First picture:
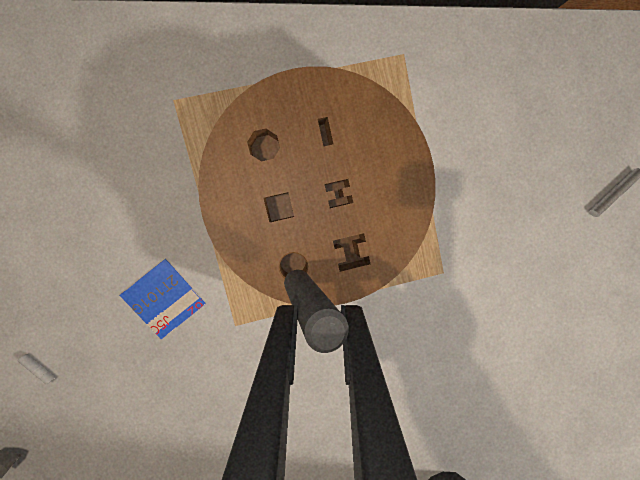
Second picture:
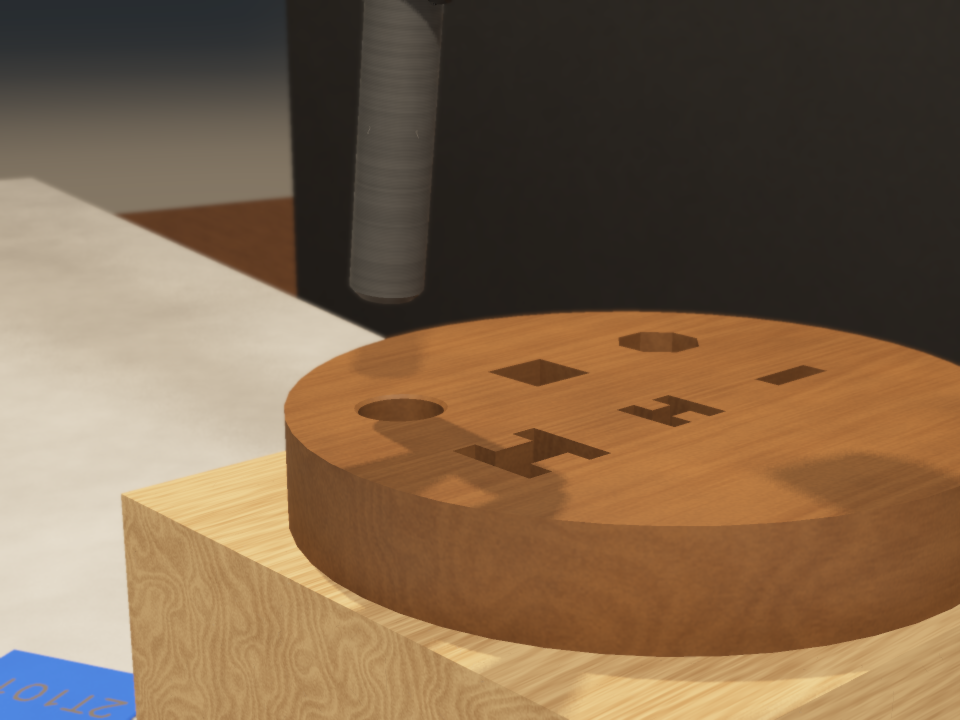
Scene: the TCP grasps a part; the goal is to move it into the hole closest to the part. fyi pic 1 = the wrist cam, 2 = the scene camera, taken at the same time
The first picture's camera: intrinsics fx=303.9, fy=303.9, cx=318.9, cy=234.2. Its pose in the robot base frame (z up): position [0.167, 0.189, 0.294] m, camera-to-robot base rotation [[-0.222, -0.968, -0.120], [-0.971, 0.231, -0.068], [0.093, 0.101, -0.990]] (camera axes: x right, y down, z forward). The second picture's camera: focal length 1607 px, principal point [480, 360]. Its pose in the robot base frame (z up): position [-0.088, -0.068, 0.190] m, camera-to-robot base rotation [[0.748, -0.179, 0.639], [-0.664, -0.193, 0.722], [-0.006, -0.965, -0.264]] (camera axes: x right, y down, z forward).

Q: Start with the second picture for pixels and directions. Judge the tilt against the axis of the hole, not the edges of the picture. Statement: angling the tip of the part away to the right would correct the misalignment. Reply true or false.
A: true

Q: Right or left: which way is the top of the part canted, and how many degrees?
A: Right, 4.5 degrees

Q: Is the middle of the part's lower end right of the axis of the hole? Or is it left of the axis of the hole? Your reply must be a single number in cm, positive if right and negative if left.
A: -0.3

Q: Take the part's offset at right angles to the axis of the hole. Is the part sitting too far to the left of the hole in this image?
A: Yes

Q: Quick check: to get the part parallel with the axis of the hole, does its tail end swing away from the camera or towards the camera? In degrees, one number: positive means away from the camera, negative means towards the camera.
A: 5.0

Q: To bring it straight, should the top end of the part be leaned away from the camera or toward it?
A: Lean it 5.0 degrees away from the camera.

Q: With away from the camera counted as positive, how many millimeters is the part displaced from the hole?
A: -3 mm

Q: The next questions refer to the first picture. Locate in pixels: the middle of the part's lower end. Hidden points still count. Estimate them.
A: [297, 282]

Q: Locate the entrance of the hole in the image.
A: [293, 266]

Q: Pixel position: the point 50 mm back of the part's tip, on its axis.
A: [311, 306]

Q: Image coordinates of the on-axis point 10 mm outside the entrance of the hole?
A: [293, 270]

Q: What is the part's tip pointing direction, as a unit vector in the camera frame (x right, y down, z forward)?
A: [-0.20, -0.07, 0.98]

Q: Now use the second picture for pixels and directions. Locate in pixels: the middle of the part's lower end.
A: [386, 295]

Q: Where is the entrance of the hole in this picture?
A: [400, 407]

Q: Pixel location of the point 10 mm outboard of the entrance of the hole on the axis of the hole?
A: [400, 363]

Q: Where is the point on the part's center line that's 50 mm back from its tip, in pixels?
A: [400, 61]

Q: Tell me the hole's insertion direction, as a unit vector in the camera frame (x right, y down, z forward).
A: [0.01, 0.96, 0.26]

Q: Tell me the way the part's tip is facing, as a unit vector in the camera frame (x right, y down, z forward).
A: [-0.08, 0.94, 0.34]

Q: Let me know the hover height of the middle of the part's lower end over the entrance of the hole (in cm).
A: 2.6 cm

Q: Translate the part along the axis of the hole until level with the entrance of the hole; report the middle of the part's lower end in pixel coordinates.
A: [388, 412]

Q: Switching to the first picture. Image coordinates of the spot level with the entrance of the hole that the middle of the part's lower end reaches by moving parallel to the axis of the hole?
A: [296, 272]

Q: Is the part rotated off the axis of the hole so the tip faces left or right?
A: left

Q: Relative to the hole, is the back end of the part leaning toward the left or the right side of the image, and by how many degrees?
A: Toward the right side, 6.4 degrees
